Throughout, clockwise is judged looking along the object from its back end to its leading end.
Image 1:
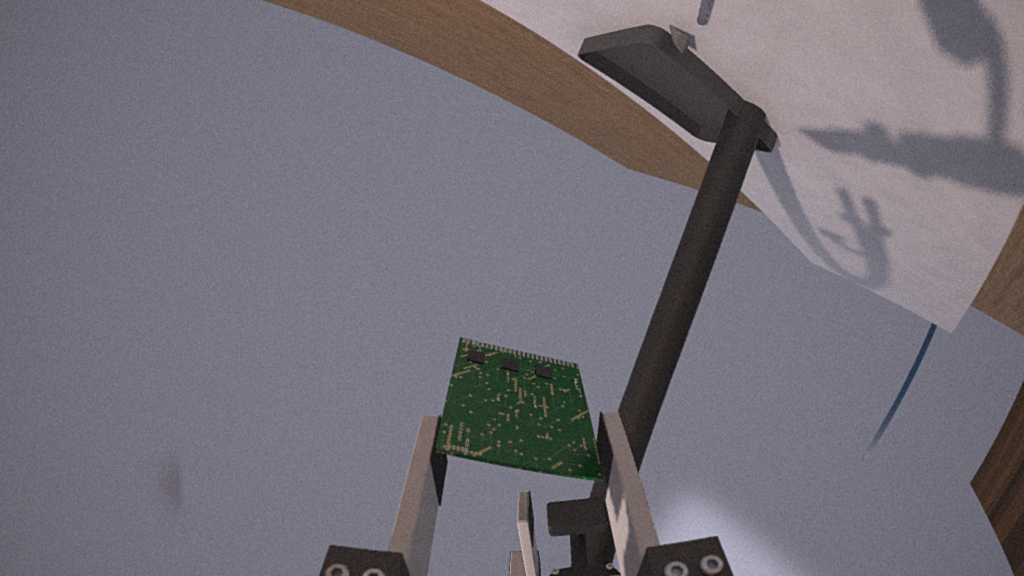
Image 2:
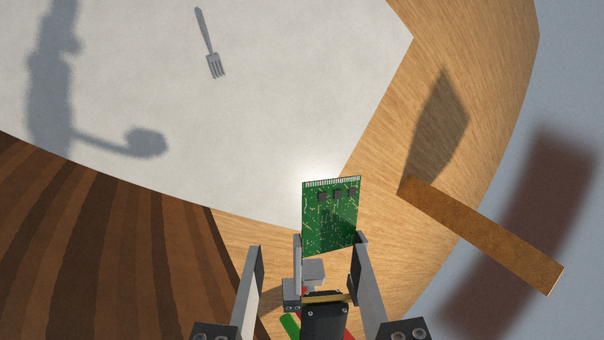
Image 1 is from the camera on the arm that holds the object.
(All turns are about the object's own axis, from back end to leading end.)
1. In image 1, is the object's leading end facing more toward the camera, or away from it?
Away
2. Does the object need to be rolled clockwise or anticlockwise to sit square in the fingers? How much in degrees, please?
Anticlockwise, 16 deg
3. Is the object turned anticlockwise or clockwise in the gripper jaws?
Clockwise
